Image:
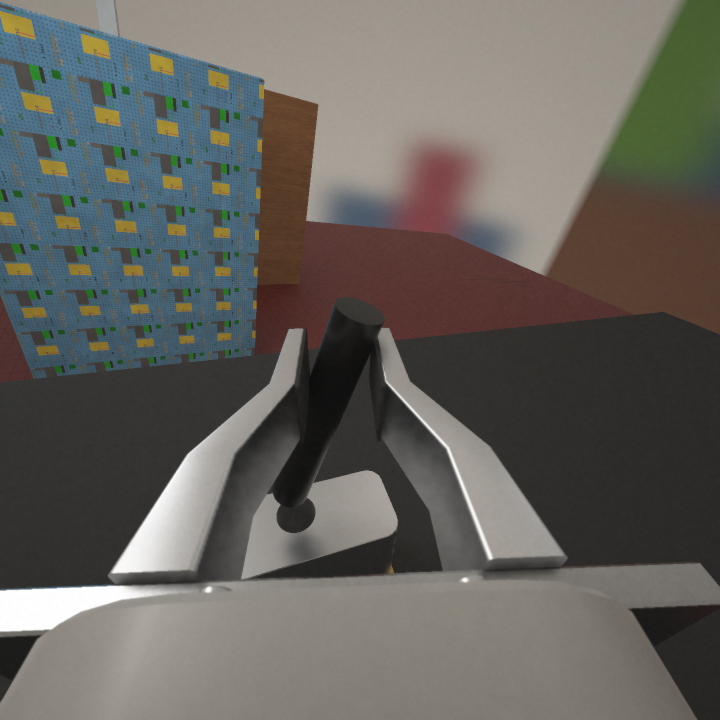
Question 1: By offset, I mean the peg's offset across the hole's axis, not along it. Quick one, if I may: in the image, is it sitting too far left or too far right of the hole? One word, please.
left
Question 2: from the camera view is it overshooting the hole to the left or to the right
to the left
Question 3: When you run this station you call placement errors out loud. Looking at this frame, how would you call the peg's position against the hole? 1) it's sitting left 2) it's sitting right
1
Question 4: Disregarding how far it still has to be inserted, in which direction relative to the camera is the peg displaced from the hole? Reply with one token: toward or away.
toward
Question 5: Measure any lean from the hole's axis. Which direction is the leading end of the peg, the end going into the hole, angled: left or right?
left
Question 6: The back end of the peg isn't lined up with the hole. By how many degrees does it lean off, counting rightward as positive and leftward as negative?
+17°
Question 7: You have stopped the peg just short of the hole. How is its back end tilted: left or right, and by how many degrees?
Right, 17°
